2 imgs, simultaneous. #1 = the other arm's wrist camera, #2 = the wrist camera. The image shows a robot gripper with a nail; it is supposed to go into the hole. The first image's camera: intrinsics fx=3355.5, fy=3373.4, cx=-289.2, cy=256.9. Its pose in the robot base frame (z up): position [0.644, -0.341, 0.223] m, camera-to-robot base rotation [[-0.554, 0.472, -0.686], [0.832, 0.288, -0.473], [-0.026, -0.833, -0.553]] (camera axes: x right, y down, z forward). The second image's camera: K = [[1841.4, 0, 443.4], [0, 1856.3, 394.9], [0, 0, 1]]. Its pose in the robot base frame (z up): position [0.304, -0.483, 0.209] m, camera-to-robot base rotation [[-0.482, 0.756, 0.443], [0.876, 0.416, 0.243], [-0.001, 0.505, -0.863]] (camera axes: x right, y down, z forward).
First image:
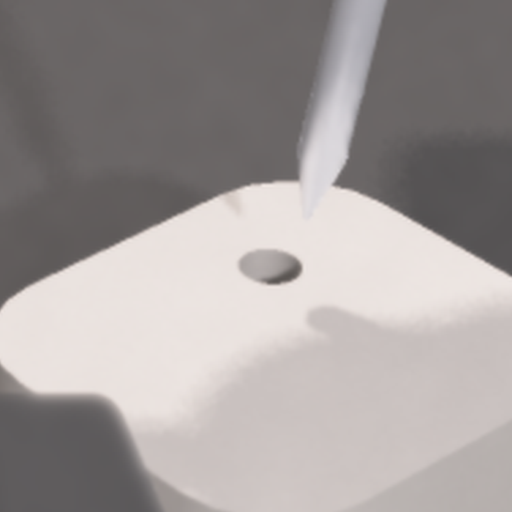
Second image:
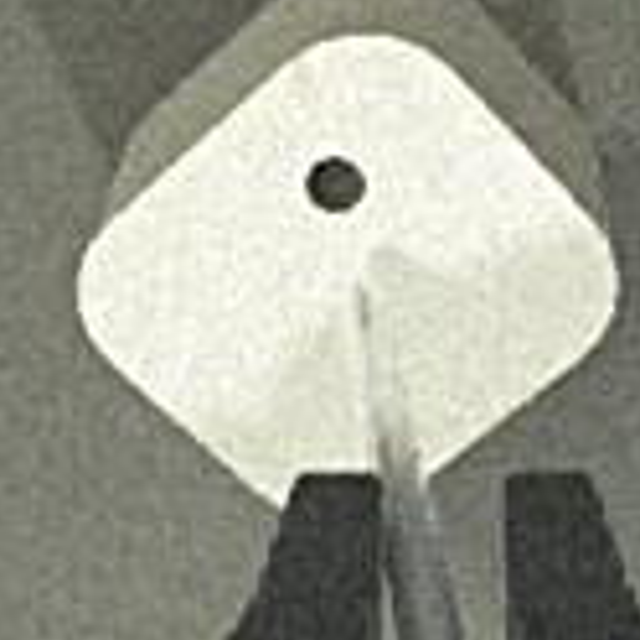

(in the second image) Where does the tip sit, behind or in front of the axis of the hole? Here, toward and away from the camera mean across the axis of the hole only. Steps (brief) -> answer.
The second image: tip at (357, 283), hole at (335, 185)
The first image: tip at (306, 218), hole at (270, 266)
Let g be the gap along the axis, d the offset away from the second image's camera, and s the offset to the right in the second image
s ≈ 3.3 mm
In the second image it looks 9.4 mm out along the axis: 0.41 g + 0.91 d - 0.02 s = 9.4
In the first image it looks 5.0 mm out along the axis: 0.83 g - 0.55 d - 0.02 s = 5.0
Solving: g = 10.0 mm, d = 5.9 mm
So: Behind
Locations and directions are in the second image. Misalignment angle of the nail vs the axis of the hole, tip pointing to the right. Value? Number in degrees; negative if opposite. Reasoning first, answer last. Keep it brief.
Tip at (357, 283)
50 mm back along its center line: (416, 568)
If it were straight, that would be at (330, 574)
The difference has a component of 84.0 px to the right
At about 12.73 px/mm, that's 84.0 / 12.73 = 6.6 mm
Its tail end leans asin(6.6 / 50) = 8° that way, so its tip points to the left
So: -8
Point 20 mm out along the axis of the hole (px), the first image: (283, 97)
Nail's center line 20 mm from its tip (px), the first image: (349, 43)
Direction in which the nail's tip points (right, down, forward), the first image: [-0.11, 0.82, 0.56]
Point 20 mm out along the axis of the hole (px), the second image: (325, 271)
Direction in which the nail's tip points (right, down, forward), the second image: [-0.13, -0.50, 0.86]
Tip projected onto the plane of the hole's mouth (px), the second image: (361, 240)
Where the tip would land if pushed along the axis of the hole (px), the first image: (298, 302)
